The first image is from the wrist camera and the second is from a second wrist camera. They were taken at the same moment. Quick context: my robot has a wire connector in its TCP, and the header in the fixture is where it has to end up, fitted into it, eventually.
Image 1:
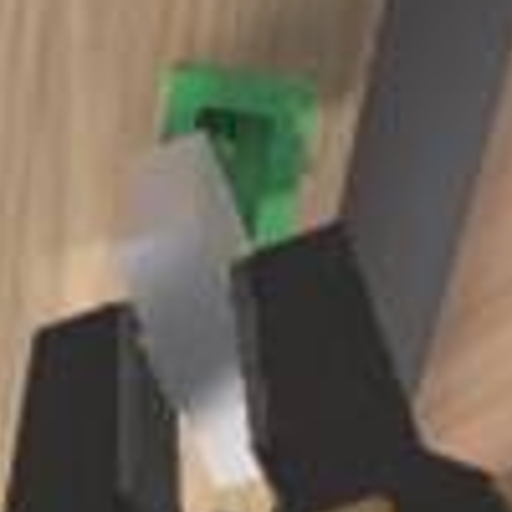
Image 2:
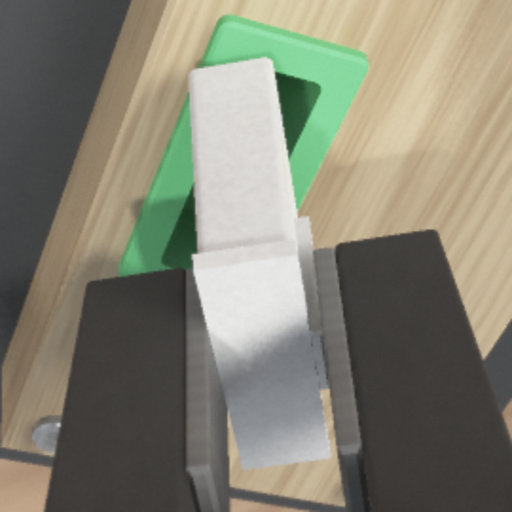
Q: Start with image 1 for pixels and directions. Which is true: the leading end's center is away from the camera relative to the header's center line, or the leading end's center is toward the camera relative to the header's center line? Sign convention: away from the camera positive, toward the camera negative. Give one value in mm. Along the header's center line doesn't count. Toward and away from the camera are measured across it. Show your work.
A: Image 1: leading end at [212, 246], header at [218, 223]
Image 2: leading end at [248, 166], header at [237, 179]
Let g be the gap along the axis, d the offset away from image 1's camera, and s the offset to the right in image 1
s ≈ -0.3 mm
In image 1 it looks 2.8 mm out along the axis: 0.42 g + 0.91 d = 2.8
In image 2 it looks -1.1 mm out along the axis: 0.61 g - 0.71 d - 0.35 s = -1.1
Solving: g = 1.0 mm, d = 2.6 mm
Answer: 2.6

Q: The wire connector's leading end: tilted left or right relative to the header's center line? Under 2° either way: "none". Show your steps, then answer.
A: Leading end at [212, 246]
20 mm back along its center line: [209, 319]
If it were straight, that would be at [202, 331]
The difference has a component of 5.1 px right
At about 9.59 px/mm, that's 5.1 / 9.59 = 0.5 mm
Its back end leans asin(0.5 / 20) = 1° that way, so its leading end points left
Answer: none

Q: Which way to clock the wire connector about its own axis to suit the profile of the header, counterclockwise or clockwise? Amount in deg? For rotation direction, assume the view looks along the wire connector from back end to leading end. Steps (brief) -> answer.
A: Across its leading end, its midline runs from [179, 259] to [247, 234]
Matched to the header, that would run from [176, 241] to [248, 251]
So it's rolled about 30° counterclockwise
Answer: 30° clockwise

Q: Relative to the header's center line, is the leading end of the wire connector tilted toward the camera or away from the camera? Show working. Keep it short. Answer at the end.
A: If it were straight, the wire connector would be seen about 26° from end-on
It's seen about 22° from end-on
Its back end leans 26 - 22 = 4° toward the camera, so its leading end points away from the camera
Answer: Away

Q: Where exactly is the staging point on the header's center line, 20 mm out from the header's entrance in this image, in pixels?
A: [208, 305]

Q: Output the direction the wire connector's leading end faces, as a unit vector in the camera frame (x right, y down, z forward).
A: [0.06, -0.52, 0.86]

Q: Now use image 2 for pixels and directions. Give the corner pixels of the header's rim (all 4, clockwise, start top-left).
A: [245, 63], [324, 84], [230, 280], [158, 264]

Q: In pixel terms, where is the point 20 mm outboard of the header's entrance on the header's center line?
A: [258, 303]

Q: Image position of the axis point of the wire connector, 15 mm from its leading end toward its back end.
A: [257, 264]

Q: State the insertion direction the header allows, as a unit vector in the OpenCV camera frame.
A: [-0.09, -0.74, 0.67]

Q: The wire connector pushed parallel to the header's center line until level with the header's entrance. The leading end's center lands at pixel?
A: [247, 160]

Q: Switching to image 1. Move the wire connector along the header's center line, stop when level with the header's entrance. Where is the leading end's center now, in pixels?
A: [213, 242]

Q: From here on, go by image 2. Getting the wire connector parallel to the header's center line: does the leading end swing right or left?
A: Left

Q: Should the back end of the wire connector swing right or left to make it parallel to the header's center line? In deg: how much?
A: 3° right

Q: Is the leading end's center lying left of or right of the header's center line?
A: Right

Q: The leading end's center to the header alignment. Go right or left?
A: Left
